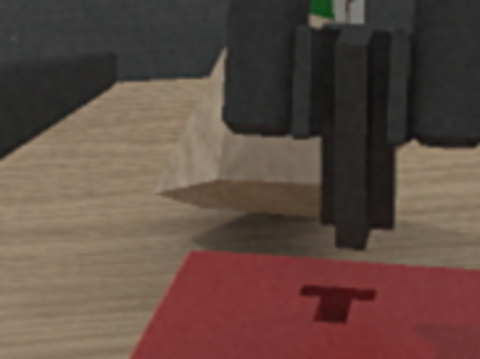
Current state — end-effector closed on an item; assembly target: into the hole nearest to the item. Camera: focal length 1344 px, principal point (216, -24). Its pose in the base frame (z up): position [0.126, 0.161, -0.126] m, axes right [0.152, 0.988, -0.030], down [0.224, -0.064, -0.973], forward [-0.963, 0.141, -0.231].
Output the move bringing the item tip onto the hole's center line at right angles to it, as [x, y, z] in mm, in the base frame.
[0.4, -2.9, 0.0]

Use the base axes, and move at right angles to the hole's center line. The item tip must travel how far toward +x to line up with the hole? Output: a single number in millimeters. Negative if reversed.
0.4

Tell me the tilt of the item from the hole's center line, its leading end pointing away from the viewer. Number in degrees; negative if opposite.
0

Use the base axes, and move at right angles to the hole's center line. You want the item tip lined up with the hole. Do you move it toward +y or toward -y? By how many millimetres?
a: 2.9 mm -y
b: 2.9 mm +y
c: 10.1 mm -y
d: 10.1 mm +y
a

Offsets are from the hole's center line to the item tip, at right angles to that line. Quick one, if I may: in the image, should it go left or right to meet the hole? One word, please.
left

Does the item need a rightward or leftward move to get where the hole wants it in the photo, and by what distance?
Leftward, 2.7 mm

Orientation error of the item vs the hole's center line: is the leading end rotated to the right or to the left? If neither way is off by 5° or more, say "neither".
neither
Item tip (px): (354, 234)
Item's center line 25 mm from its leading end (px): (356, 48)
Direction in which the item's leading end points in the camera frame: [0.02, 0.97, 0.23]
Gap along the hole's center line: 9.4 mm
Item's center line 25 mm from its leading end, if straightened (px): (353, 48)
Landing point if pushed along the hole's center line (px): (355, 300)
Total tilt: 1°
